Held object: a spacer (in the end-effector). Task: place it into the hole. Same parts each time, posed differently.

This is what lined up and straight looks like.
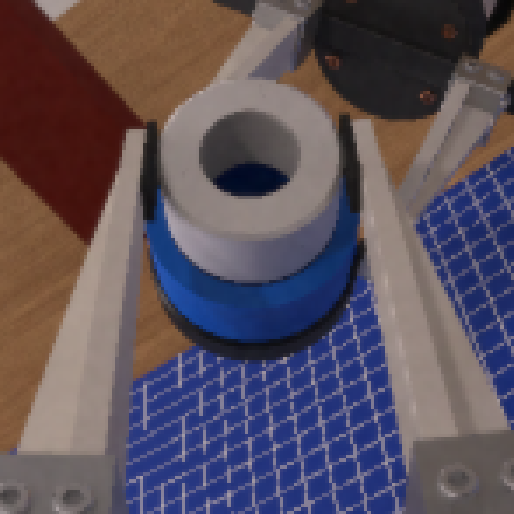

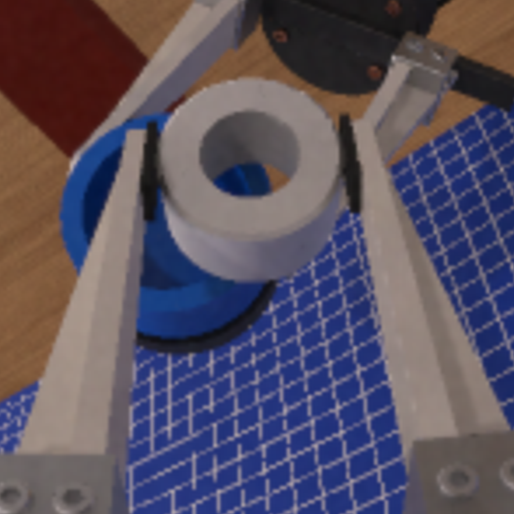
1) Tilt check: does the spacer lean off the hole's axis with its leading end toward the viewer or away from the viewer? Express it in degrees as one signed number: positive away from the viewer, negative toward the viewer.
-4

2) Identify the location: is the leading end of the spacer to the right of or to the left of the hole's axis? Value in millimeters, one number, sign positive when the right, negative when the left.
18.7

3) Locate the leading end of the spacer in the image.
[252, 202]

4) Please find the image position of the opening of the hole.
[165, 207]

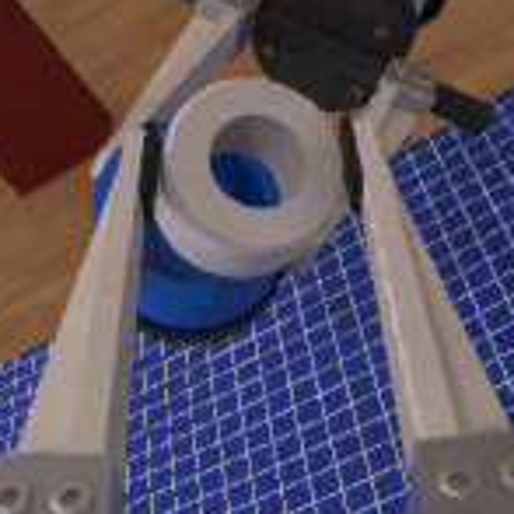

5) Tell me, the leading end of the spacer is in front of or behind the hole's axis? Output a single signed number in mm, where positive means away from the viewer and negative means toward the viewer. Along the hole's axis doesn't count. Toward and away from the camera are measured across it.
-3.1

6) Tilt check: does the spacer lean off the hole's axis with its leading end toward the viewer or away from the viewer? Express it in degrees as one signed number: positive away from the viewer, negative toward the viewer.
4

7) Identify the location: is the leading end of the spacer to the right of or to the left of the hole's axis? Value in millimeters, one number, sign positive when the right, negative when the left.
9.6

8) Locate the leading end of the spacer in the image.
[236, 194]

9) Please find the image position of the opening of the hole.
[192, 206]

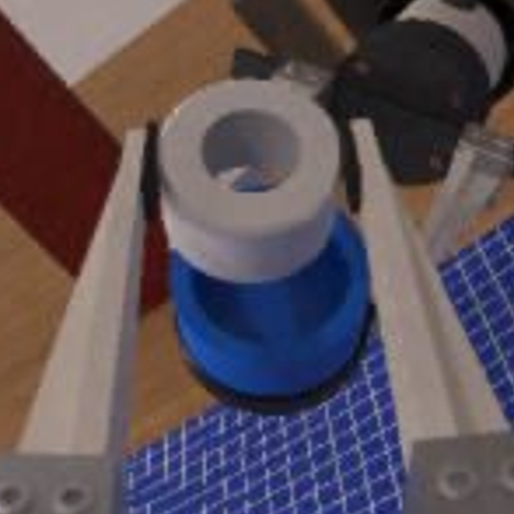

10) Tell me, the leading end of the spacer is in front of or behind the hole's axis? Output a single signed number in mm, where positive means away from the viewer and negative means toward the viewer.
4.3

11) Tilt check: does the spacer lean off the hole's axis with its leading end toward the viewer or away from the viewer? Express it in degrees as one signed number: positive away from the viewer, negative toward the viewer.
0

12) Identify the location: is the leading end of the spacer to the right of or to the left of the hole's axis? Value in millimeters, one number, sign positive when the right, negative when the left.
-3.7

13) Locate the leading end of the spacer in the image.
[248, 205]

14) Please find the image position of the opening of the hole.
[270, 270]

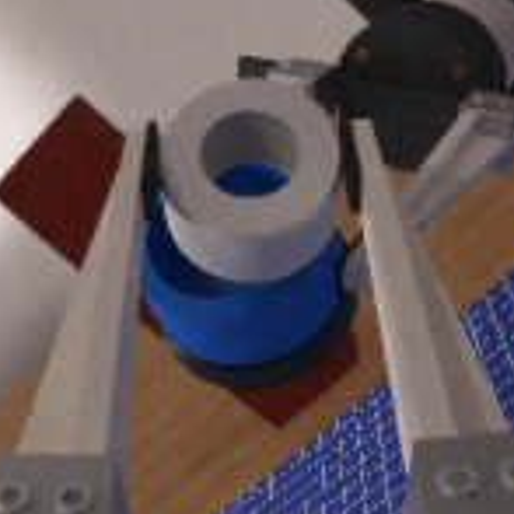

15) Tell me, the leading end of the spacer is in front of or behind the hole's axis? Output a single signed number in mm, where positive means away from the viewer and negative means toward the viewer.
-2.7

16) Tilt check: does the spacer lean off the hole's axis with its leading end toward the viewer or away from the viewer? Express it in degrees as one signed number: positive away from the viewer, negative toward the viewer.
14

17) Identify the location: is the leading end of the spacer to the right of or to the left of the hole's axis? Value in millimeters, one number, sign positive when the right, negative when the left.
7.3

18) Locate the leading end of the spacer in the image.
[252, 202]

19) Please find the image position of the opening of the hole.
[226, 227]

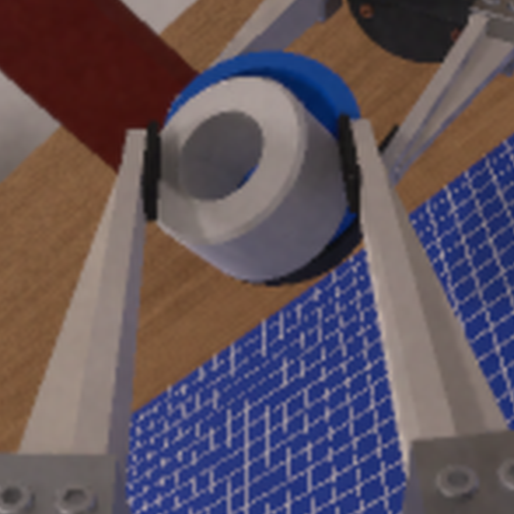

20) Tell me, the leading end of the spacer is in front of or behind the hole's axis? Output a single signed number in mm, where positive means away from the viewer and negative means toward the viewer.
-21.2

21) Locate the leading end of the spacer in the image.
[271, 199]

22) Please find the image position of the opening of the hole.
[260, 133]

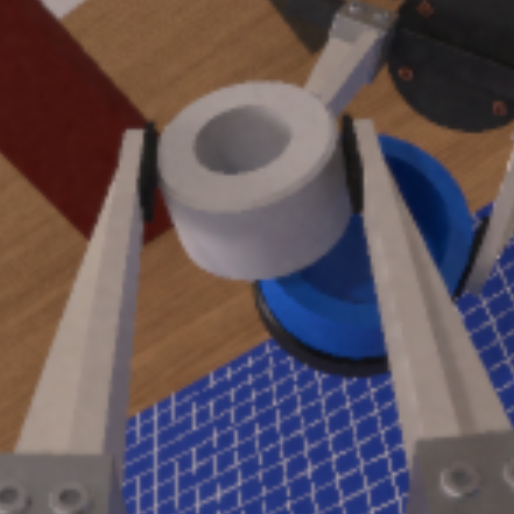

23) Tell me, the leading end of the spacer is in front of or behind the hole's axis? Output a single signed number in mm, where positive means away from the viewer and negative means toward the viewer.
-2.4

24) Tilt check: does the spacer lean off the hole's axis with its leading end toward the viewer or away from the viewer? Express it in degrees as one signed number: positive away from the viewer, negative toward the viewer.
-16

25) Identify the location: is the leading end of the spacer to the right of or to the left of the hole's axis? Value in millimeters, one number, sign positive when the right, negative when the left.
-21.8

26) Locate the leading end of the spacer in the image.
[264, 211]

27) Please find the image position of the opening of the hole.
[365, 224]

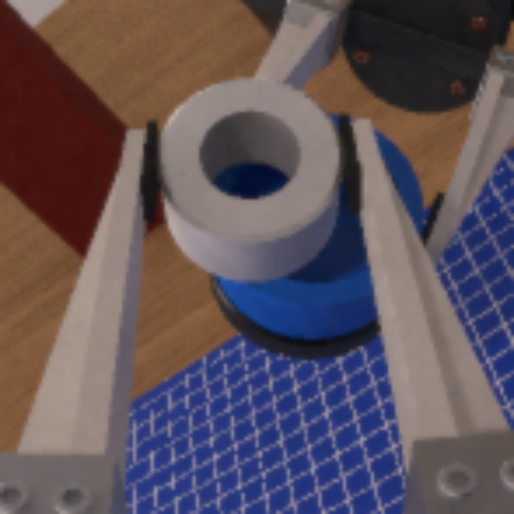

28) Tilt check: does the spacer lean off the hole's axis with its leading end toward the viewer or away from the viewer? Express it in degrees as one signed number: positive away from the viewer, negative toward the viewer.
1

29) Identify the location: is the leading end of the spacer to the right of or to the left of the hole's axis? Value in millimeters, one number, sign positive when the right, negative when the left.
-13.9

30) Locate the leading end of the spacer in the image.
[251, 202]

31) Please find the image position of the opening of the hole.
[315, 203]
